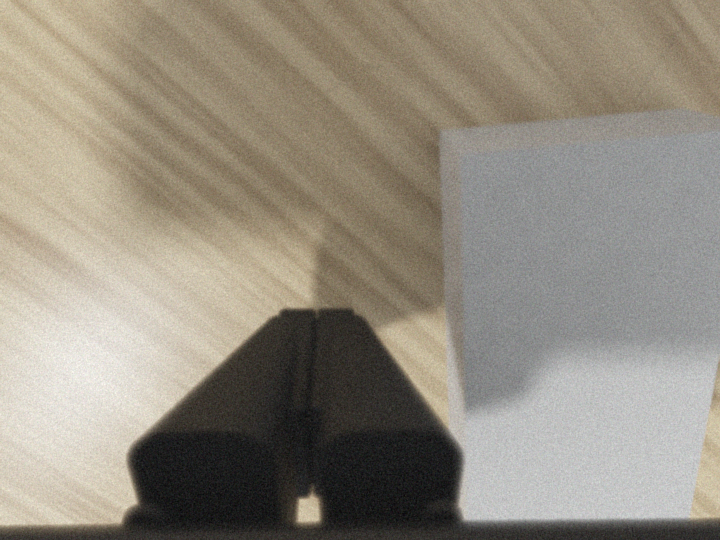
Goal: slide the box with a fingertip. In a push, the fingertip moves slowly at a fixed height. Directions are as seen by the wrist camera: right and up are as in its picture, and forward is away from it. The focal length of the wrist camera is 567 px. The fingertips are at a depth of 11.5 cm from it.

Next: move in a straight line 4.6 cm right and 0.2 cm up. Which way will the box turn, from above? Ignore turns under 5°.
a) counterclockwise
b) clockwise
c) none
c
